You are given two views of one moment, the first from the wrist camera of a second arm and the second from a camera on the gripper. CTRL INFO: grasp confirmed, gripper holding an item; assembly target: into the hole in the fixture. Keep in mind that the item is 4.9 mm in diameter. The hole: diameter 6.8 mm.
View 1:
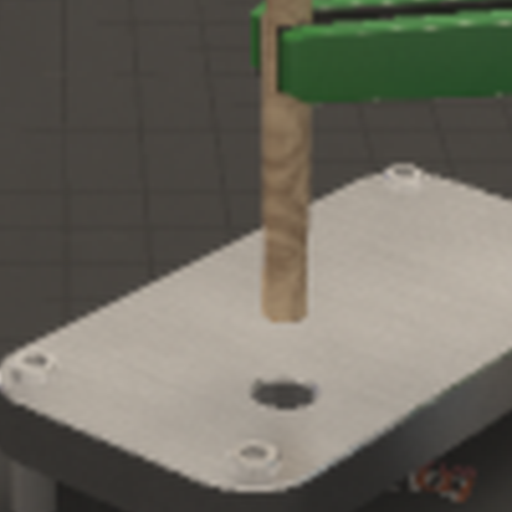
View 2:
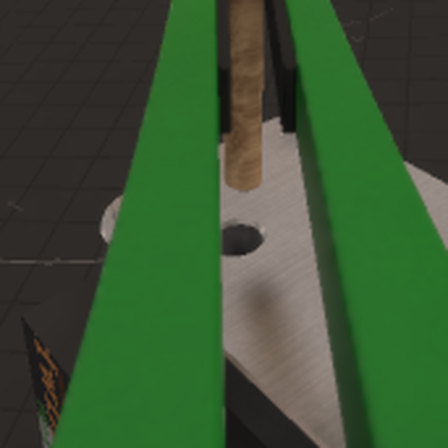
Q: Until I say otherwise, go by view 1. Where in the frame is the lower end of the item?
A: (284, 316)

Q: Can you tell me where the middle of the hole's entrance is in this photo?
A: (284, 391)

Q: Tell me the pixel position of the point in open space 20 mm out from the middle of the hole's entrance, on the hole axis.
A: (291, 224)

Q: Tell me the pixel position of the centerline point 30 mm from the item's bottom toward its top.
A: (287, 47)

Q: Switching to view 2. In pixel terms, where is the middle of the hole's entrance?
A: (236, 237)

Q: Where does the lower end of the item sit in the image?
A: (243, 181)

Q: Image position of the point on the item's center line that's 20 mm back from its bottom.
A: (244, 40)

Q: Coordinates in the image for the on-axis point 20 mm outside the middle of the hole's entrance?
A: (218, 99)

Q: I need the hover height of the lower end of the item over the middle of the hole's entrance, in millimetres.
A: 8.2 mm

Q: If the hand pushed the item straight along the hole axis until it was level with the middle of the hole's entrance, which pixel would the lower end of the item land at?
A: (250, 236)

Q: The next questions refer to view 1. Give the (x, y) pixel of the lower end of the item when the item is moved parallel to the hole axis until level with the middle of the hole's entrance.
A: (281, 383)

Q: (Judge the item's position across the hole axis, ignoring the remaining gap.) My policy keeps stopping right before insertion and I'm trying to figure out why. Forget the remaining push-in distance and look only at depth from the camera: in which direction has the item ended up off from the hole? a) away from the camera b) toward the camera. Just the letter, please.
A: a

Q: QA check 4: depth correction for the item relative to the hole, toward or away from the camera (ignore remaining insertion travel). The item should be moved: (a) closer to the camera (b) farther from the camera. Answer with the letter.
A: a

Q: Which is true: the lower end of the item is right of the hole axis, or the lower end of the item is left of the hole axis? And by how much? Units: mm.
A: Left, 0.3 mm

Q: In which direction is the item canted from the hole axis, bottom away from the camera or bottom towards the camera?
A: Towards

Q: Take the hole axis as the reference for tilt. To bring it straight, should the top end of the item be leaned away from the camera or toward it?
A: Lean it 7 degrees toward the camera.
